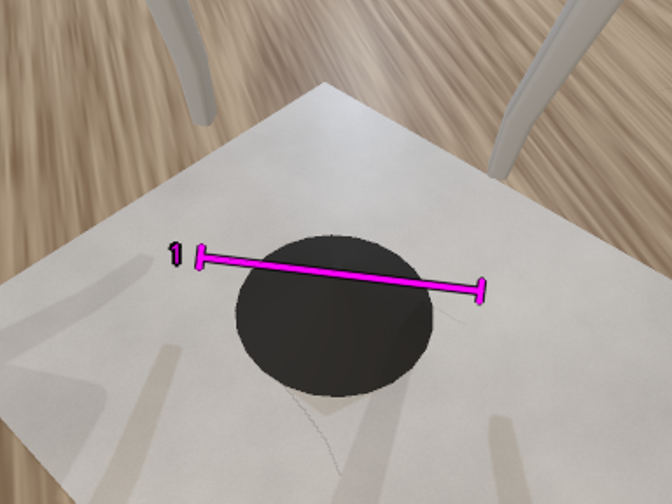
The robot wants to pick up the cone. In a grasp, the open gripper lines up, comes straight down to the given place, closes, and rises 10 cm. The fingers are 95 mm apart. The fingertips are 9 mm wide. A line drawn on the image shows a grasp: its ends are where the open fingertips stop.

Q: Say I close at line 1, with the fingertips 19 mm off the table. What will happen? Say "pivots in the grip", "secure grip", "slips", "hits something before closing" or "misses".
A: slips
